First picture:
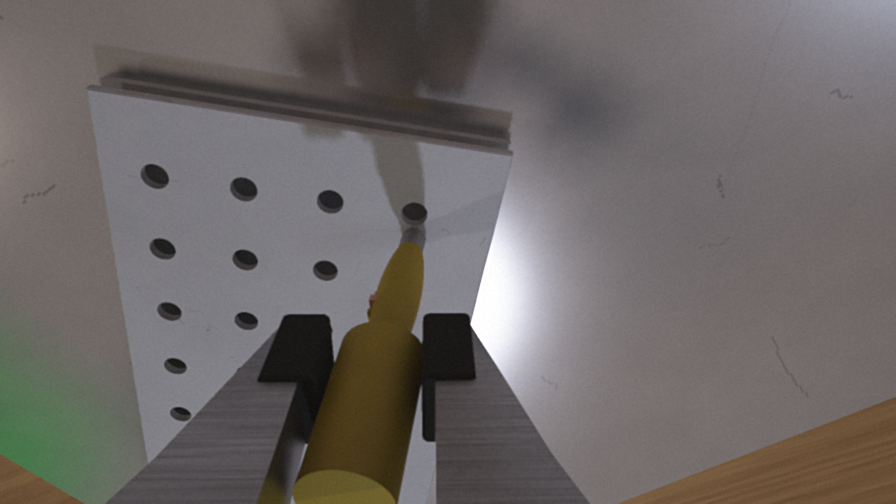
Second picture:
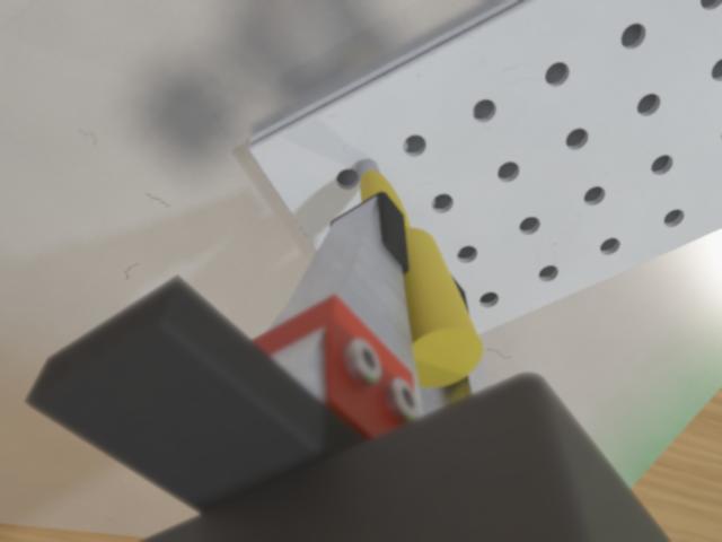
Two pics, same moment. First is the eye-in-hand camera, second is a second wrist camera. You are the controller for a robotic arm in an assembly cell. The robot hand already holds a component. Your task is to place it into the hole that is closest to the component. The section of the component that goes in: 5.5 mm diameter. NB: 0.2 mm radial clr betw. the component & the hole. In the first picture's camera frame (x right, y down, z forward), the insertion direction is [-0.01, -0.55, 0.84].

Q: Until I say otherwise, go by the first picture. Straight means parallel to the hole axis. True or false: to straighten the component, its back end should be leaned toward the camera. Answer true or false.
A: true
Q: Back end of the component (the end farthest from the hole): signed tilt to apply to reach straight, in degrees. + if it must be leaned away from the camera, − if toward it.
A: -2°
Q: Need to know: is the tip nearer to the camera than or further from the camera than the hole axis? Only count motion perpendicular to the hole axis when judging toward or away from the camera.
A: Further
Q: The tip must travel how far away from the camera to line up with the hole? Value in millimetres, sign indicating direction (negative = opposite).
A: -5.6
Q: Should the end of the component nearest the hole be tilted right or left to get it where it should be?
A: left
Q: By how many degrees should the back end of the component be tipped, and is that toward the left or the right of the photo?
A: 6°, toward the right.
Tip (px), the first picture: (413, 237)
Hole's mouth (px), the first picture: (414, 214)
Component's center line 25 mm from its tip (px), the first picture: (395, 309)
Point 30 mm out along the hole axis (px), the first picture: (407, 297)
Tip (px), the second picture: (366, 168)
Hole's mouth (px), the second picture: (347, 179)
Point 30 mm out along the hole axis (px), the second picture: (360, 243)
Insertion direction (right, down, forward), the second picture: [-0.10, -0.57, 0.81]
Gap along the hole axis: 0.6 mm
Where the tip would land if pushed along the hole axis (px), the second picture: (366, 167)
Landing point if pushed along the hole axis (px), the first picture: (414, 235)
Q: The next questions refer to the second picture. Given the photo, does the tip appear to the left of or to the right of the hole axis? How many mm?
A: 5.2 mm right
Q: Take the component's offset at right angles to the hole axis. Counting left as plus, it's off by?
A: -5.2 mm
